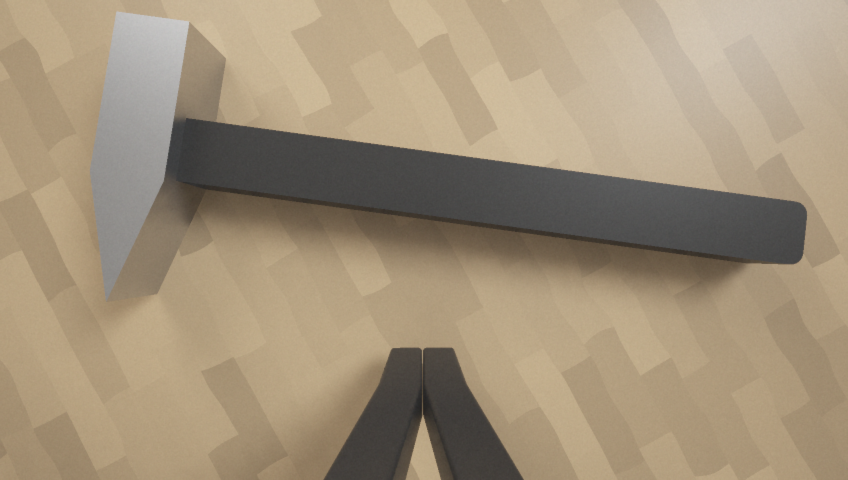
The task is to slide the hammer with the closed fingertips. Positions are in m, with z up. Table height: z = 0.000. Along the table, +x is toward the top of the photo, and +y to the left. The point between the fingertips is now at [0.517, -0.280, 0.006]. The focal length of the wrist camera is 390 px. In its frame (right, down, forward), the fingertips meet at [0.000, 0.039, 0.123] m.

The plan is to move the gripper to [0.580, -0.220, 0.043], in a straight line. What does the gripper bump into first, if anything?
Nothing

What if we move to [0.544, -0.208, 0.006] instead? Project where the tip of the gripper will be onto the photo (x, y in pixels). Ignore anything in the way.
[192, 280]
